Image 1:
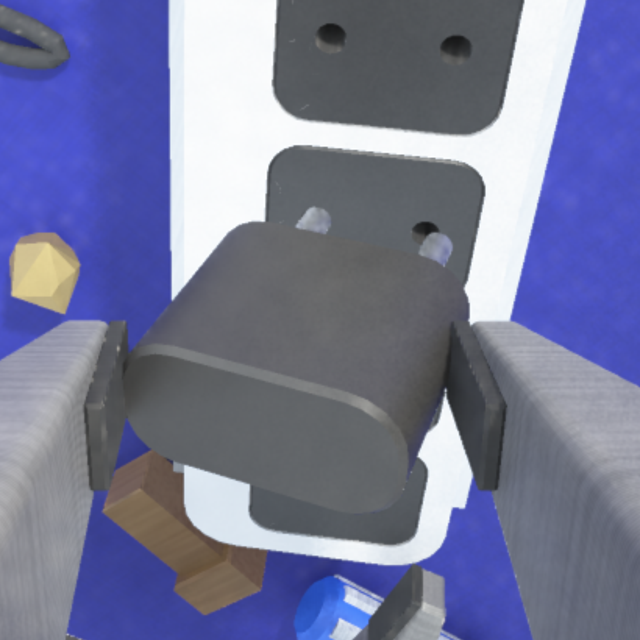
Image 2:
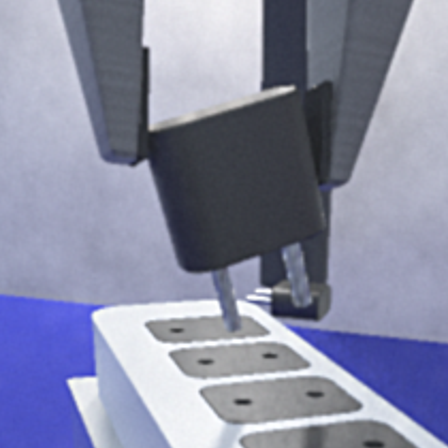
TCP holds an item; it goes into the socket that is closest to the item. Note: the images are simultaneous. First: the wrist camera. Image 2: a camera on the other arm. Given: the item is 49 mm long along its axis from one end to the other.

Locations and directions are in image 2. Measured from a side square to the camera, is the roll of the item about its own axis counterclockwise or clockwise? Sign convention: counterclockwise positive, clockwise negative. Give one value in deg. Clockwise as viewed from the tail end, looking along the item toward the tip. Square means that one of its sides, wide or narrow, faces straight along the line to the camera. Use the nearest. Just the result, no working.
18
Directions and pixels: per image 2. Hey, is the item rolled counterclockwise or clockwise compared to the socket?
counterclockwise
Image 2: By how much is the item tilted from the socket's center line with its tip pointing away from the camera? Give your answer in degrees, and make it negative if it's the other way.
5
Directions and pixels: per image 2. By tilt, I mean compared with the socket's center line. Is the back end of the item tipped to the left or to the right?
left
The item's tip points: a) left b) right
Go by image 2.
b
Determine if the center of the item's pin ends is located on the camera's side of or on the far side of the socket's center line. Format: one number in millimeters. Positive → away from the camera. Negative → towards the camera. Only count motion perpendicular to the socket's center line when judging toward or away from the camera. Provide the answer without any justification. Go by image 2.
10
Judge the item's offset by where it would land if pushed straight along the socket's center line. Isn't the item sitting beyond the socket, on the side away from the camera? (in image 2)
Yes
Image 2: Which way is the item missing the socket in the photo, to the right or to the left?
It's missing it to the left.
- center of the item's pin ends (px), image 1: (377, 230)
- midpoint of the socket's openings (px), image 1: (369, 227)
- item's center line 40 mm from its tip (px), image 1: (282, 388)
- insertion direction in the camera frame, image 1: [0.13, -0.60, 0.79]
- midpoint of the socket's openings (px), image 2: (279, 398)
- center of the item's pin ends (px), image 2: (269, 317)
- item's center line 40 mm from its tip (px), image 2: (229, 150)
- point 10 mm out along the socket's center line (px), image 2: (280, 359)
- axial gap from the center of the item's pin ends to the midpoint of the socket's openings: 17 mm
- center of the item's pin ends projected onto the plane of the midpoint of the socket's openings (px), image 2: (268, 383)
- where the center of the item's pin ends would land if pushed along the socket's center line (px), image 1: (382, 173)
